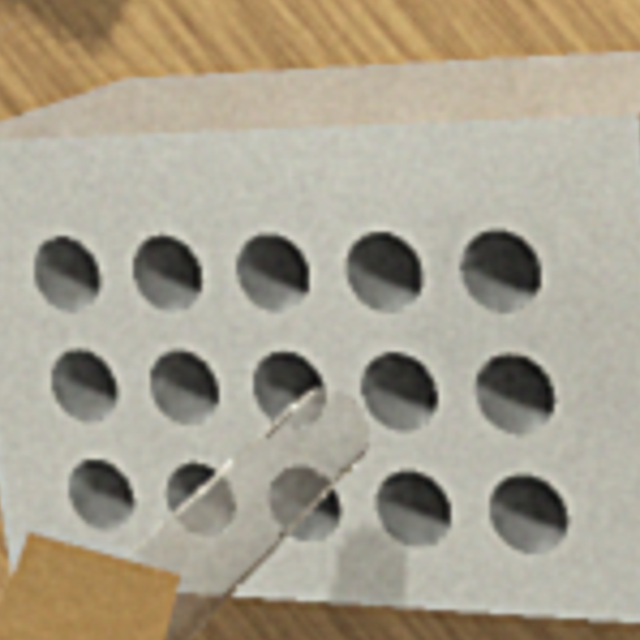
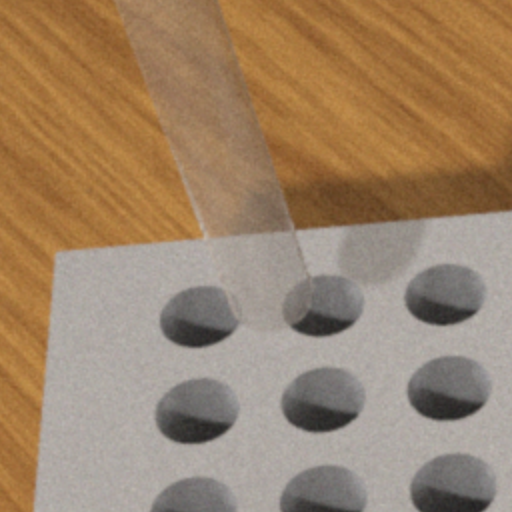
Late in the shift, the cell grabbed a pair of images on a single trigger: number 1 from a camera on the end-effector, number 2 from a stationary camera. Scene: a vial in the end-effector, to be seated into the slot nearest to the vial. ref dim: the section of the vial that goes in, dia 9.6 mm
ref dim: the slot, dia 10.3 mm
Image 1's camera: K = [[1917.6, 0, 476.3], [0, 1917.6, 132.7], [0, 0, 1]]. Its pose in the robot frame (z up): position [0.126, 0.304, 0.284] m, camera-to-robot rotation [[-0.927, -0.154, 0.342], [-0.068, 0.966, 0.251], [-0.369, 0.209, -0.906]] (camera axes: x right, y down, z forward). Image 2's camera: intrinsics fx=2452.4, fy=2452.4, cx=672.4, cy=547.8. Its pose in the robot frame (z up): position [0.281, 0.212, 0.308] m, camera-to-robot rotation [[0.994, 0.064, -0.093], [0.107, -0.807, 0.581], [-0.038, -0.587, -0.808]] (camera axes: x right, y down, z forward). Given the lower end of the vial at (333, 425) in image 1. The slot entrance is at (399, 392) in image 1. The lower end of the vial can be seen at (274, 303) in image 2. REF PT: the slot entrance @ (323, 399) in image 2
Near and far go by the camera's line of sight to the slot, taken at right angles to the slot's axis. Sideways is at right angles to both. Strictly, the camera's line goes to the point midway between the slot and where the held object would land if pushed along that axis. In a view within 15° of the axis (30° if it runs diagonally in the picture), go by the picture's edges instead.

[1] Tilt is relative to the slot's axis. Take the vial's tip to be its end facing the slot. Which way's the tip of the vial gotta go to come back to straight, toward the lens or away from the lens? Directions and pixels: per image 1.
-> Toward
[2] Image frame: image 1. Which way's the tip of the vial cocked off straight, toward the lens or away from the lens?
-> Away
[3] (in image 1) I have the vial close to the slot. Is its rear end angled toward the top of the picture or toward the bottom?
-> Bottom
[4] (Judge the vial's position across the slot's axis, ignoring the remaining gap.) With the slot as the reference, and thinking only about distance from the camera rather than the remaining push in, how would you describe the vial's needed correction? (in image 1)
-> Further from the camera
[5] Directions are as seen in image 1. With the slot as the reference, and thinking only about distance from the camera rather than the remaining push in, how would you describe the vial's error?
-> Closer to the camera than the target
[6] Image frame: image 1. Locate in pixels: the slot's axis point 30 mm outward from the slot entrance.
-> (287, 483)
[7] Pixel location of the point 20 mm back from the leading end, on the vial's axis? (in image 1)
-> (260, 496)
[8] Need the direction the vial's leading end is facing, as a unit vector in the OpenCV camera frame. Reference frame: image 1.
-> [0.30, -0.22, 0.93]
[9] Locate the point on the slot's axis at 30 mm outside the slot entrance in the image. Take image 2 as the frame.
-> (282, 228)
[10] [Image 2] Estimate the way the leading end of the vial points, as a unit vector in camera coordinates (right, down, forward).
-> [0.11, 0.59, 0.80]
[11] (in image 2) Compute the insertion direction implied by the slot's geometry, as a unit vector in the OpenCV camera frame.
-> [0.04, 0.59, 0.81]
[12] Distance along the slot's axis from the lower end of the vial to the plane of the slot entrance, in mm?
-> 21.9 mm
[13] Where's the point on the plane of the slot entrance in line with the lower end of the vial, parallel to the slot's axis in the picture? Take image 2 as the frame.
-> (305, 425)
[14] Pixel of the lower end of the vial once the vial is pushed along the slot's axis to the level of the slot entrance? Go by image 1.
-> (411, 363)
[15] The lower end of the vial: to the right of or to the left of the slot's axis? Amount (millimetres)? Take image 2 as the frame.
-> Left, 2.8 mm
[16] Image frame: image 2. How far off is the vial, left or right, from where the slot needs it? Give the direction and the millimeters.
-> 2.8 mm left
